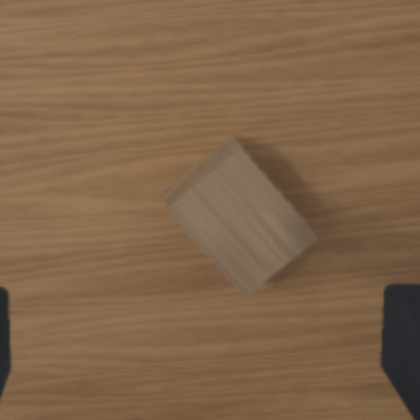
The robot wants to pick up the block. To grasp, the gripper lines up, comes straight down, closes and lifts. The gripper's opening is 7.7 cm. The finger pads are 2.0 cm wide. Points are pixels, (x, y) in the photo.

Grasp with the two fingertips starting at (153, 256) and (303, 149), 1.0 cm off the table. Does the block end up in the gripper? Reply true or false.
true
